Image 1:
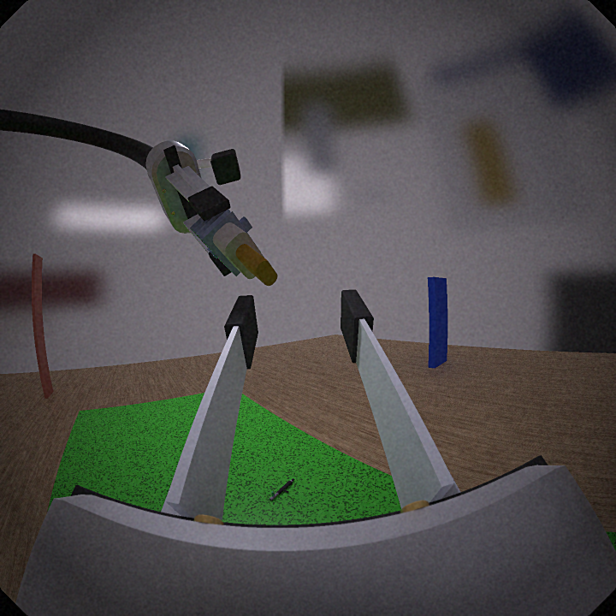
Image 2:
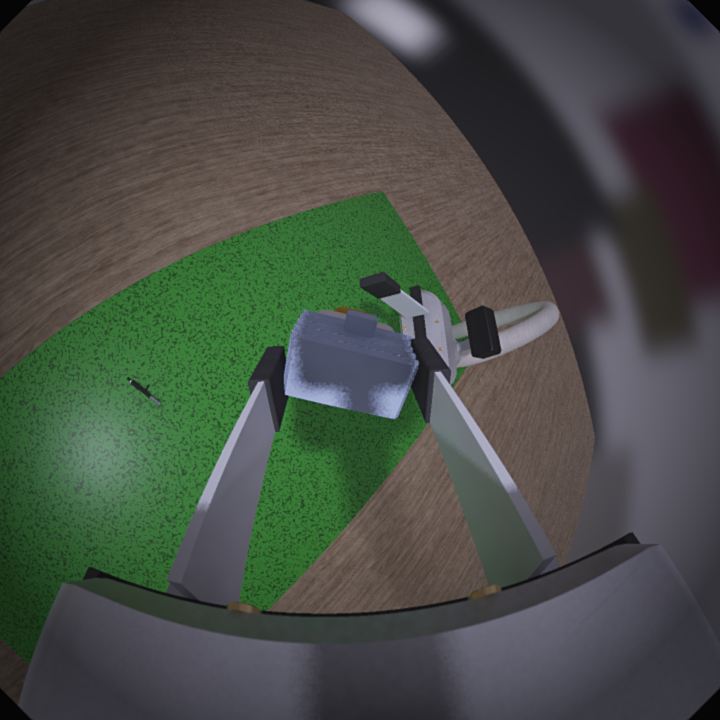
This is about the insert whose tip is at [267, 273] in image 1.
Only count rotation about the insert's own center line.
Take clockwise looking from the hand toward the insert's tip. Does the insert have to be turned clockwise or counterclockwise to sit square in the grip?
Counterclockwise

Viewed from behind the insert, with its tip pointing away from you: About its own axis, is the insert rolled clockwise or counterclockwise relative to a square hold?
Clockwise

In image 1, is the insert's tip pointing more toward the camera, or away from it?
Toward

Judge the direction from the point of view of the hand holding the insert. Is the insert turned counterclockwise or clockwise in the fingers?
Clockwise

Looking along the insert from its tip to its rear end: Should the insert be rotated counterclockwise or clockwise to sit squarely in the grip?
Clockwise
